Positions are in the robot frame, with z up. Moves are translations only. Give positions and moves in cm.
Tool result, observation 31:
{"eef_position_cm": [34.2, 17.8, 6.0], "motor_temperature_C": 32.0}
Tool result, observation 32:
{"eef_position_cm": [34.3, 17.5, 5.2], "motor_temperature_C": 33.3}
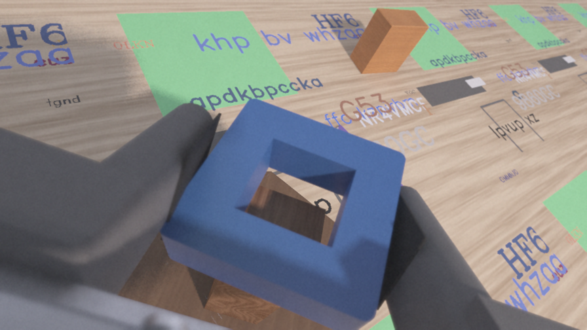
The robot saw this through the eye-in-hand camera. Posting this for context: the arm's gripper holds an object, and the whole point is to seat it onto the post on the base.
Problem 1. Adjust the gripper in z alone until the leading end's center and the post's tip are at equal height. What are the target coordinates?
[34.3, 17.5, 4.5]

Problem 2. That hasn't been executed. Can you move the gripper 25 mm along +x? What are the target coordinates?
[36.8, 17.5, 5.2]

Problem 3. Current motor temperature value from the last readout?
33.3 C
